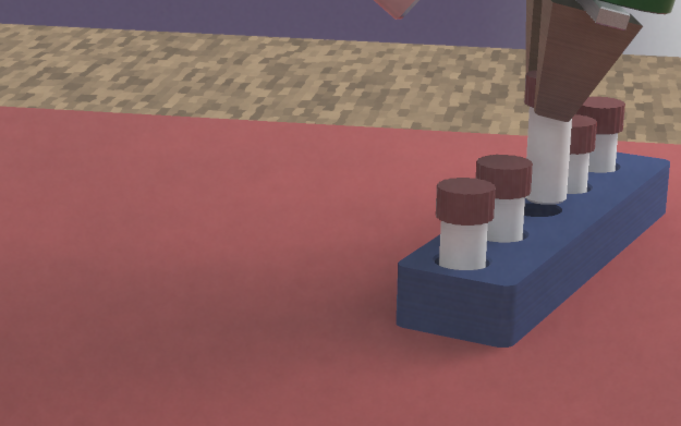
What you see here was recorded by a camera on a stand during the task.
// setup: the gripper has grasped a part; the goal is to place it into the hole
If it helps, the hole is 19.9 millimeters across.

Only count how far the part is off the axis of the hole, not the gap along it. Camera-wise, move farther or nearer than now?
Nearer
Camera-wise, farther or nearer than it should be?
Farther
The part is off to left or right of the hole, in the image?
Right
